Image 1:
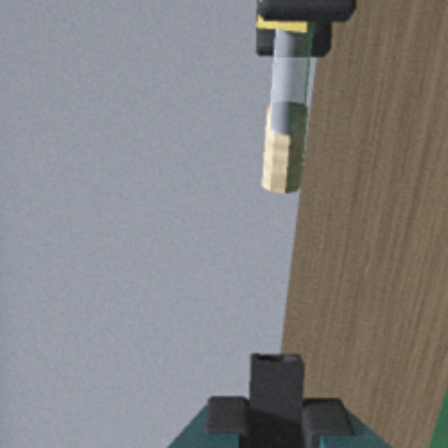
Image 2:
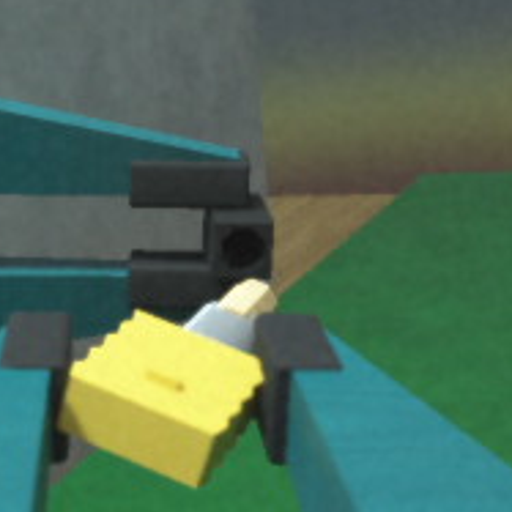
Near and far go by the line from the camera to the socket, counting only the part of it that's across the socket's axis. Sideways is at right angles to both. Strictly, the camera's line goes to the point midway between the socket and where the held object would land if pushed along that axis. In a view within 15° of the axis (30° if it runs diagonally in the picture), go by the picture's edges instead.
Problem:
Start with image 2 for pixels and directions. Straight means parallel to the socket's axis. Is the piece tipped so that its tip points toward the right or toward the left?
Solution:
Its tip points toward the right.

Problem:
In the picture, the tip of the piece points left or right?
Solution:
right

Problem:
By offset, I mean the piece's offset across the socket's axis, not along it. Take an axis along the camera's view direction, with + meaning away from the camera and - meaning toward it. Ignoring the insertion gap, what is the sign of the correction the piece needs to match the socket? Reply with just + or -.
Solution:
+

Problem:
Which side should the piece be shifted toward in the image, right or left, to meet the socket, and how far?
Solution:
Right, 1.3 mm

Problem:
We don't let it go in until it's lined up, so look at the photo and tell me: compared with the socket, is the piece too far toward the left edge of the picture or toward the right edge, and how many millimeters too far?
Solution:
Toward the left edge, 1.3 mm

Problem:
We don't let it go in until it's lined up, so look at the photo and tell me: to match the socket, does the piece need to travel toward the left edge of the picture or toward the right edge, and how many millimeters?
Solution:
Toward the right edge, 1.3 mm
